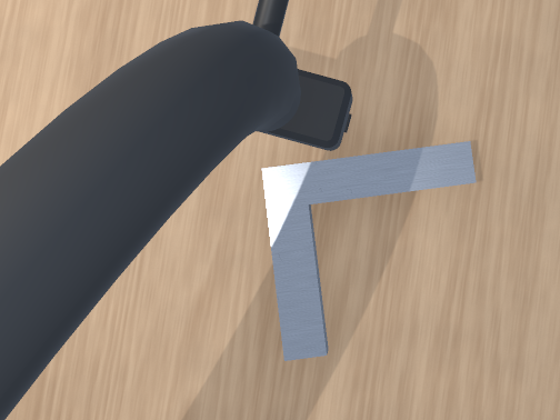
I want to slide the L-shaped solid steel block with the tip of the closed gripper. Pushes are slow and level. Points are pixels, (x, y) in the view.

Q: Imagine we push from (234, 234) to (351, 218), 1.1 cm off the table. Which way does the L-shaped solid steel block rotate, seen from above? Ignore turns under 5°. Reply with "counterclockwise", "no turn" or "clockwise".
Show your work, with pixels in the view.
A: In the view, it goes mostly right.
The center of mass is at (339, 218).
The push's line passes through the center of mass.
Pushing right, through the center of mass, slides it with almost no turn.
Answer: no turn
